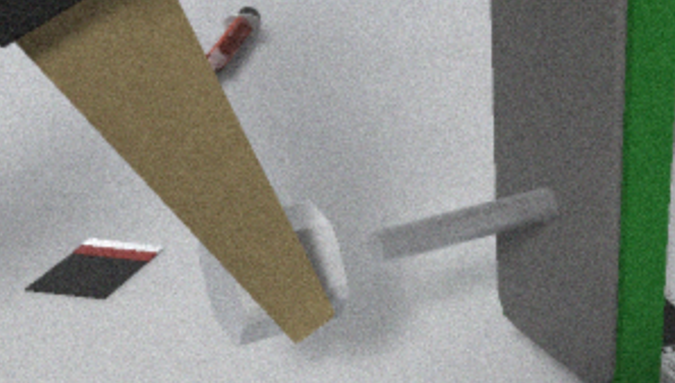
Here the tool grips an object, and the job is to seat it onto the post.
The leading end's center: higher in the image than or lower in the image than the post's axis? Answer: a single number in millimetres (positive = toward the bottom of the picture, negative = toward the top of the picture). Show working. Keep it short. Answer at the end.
Leading end at [323, 259], post at [375, 248]
Gap along the axis ≈ 11.7 mm
Pushed straight on, it lands at [371, 246]
Its miss has a component of 2.1 px toward the top of the picture
Scale that way ≈ 4.43 px/mm
Offset = 2.1 / 4.43 = 0.5 mm
=> -0.5
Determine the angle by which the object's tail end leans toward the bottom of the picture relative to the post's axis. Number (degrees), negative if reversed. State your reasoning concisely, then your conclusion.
Leading end at [323, 259]
20 mm back along its center line: [236, 281]
If it were straight, that would be at [236, 281]
The difference has a component of 0.0 px toward the top of the picture
At about 4.7 px/mm, that's 0.0 / 4.7 = 0.0 mm
Its tail end leans asin(0.0 / 20) = 0° that way
=> 0
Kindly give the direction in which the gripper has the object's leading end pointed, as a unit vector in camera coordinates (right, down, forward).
[0.82, -0.26, 0.51]
